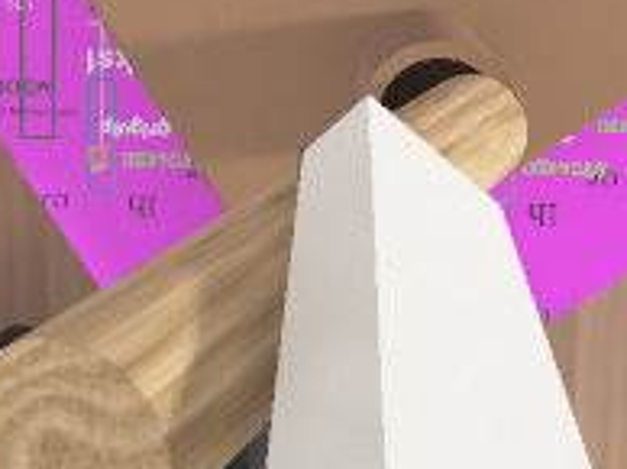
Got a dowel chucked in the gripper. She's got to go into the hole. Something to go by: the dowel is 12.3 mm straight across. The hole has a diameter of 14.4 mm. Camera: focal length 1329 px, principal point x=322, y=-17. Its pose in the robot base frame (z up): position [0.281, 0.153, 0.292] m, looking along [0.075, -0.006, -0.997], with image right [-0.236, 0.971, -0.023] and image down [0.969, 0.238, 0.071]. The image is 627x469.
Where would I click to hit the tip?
x=472, y=129

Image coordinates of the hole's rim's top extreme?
x=440, y=58

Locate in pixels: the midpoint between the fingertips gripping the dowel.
x=306, y=250

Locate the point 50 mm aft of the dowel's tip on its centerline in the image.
x=318, y=252

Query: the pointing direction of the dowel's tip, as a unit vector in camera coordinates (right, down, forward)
[0.34, -0.09, 0.94]

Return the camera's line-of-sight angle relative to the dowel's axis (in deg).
18 deg

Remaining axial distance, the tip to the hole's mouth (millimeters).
Unclear when looking along the axis: probably 0 to 16 mm. A side view would help.

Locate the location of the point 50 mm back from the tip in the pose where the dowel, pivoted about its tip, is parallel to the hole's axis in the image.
x=532, y=250

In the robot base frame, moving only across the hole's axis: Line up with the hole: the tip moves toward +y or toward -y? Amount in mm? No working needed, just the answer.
-y, 3.5 mm

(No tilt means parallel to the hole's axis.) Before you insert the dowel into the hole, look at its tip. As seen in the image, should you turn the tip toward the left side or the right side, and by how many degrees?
The left side, 19 degrees

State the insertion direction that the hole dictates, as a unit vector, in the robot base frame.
[0.00, 0.00, -1.00]

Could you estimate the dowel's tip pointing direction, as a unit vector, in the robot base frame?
[-0.09, 0.31, -0.95]

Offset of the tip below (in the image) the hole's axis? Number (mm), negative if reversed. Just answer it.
0.5

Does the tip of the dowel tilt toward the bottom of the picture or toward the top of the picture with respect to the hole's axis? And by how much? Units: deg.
Up, 1 deg

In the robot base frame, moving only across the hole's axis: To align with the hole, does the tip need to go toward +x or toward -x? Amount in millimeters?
+x, 0.3 mm

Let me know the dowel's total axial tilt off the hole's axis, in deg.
19 deg
